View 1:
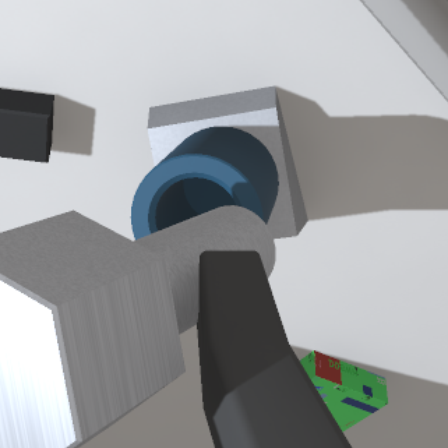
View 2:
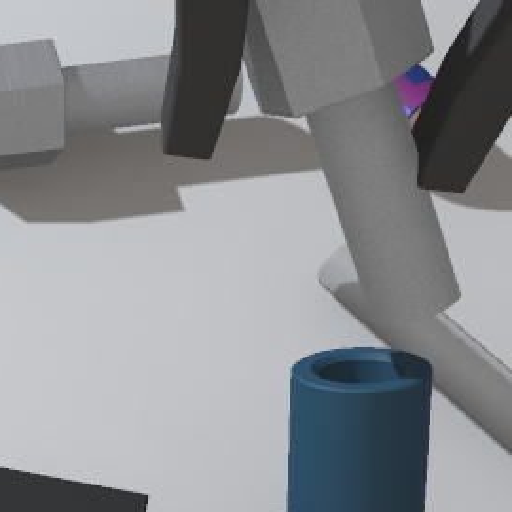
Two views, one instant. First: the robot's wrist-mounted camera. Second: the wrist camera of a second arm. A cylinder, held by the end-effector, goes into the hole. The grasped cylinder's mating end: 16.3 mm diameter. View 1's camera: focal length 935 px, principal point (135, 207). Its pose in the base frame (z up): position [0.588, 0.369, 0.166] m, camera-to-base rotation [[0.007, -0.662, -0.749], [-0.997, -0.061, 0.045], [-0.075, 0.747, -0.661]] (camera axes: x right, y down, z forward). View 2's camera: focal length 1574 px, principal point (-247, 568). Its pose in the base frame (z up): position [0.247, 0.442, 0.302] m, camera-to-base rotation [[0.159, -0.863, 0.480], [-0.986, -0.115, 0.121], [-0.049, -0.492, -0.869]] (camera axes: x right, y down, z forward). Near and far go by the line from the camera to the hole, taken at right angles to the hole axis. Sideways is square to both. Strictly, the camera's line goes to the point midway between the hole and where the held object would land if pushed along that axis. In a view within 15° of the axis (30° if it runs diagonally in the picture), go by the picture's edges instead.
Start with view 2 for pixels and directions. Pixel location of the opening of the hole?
(361, 367)

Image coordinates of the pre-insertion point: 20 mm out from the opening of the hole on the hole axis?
(365, 268)

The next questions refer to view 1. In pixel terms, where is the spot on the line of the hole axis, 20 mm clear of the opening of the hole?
(176, 248)

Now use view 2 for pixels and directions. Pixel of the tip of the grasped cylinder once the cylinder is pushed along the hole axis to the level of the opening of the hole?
(412, 367)

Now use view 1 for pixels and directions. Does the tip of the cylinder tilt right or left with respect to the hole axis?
Right

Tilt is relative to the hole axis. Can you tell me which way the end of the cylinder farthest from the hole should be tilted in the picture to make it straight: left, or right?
Right

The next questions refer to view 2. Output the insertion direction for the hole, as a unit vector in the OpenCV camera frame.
[0.12, 0.90, 0.42]

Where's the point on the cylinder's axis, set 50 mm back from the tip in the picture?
(338, 59)

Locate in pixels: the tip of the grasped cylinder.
(415, 307)

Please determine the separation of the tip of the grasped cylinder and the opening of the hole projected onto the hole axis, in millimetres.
12 mm

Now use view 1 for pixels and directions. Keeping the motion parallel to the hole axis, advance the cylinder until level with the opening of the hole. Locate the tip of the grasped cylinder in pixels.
(242, 232)

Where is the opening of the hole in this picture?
(195, 220)

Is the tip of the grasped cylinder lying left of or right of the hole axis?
Right

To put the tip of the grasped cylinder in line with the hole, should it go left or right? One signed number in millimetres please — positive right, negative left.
-9

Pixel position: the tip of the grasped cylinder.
(234, 249)

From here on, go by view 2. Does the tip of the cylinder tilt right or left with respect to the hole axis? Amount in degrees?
Right, 18 degrees

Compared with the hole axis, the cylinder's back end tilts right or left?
Left
